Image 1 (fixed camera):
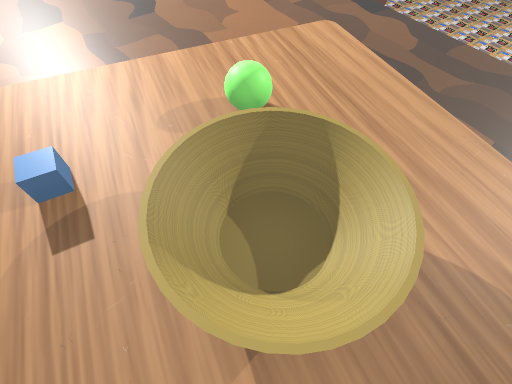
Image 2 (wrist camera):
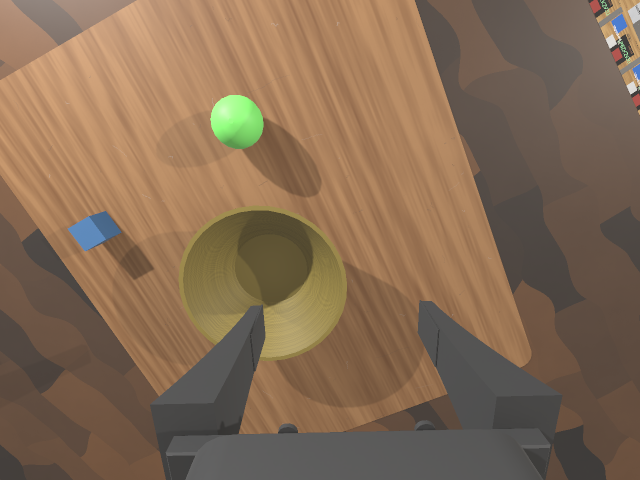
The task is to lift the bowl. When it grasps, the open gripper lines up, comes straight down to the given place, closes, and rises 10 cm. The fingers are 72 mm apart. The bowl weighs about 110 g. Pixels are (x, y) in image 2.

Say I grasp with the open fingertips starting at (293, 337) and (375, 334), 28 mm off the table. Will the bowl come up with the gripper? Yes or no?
No
